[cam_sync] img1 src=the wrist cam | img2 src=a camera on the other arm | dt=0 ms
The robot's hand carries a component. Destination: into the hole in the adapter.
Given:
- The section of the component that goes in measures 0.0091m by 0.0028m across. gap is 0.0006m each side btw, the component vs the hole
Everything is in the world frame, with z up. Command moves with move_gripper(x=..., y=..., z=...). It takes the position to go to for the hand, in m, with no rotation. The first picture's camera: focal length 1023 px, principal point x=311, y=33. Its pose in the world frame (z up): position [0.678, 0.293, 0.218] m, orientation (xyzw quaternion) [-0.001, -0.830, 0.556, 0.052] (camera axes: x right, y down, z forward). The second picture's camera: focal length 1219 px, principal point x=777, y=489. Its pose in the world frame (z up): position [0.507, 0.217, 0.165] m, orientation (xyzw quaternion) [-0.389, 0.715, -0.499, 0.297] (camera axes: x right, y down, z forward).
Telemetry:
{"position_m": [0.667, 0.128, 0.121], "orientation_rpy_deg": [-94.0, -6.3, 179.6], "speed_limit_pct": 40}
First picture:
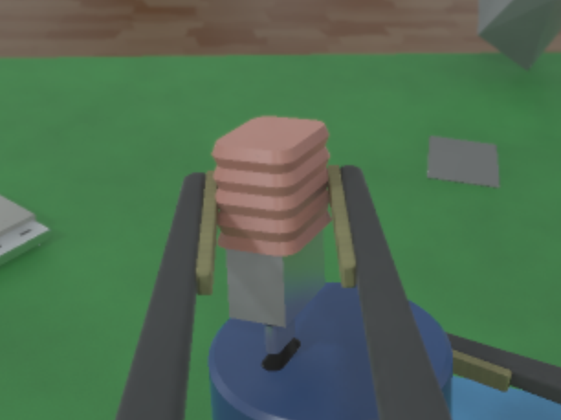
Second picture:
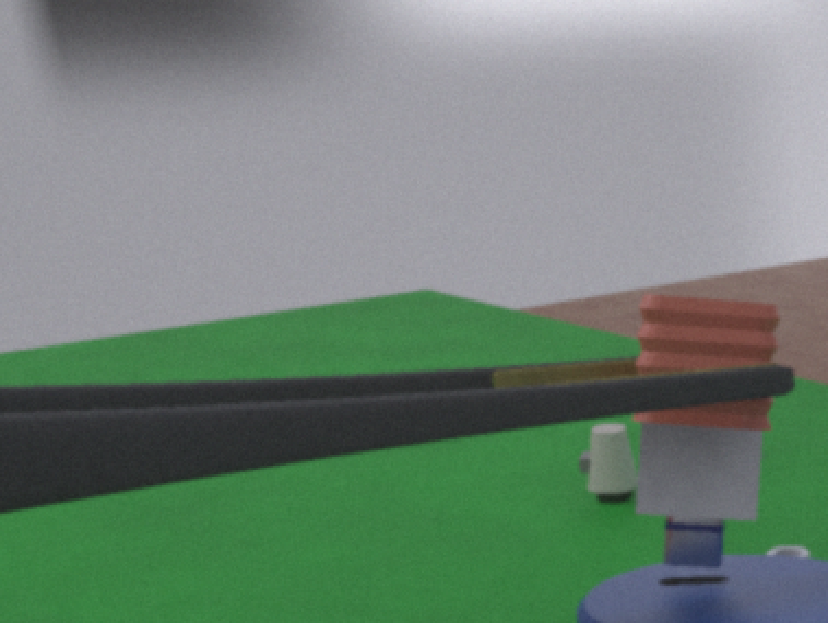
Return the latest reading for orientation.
[-94.0, -6.3, 179.6]
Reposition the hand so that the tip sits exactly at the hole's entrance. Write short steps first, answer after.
Now at [0.667, 0.128, 0.121]
Move by [0.000, 0.000, -0.002]
x: 0.667 + 0.000 = 0.667
y: 0.128 + 0.000 = 0.128
z: 0.121 - 0.002 = 0.119
So: move_gripper(x=0.667, y=0.128, z=0.119)
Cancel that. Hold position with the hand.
move_gripper(x=0.667, y=0.128, z=0.121)
